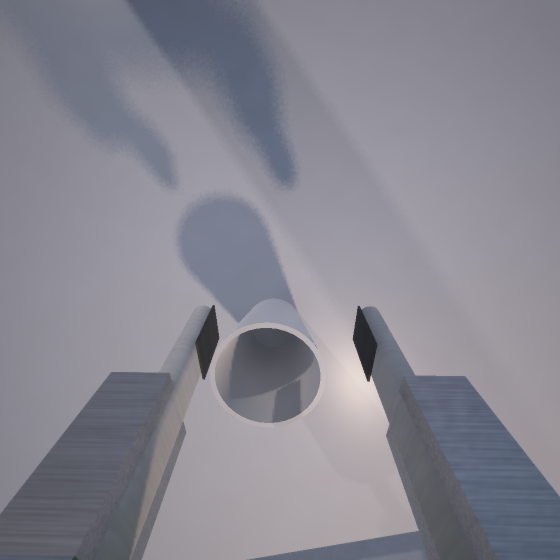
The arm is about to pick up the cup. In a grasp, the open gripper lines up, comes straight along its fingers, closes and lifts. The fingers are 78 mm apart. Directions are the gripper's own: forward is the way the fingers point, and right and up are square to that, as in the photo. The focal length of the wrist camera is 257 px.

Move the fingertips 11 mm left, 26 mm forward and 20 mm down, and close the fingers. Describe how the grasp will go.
It's held firmly, and lifts cleanly.

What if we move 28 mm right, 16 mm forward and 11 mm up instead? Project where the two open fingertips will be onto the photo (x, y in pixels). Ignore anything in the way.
(267, 291) and (398, 291)

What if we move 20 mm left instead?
(182, 321) and (319, 322)

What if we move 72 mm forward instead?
(238, 269) and (334, 269)

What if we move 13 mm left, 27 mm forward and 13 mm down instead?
(209, 313) and (323, 314)
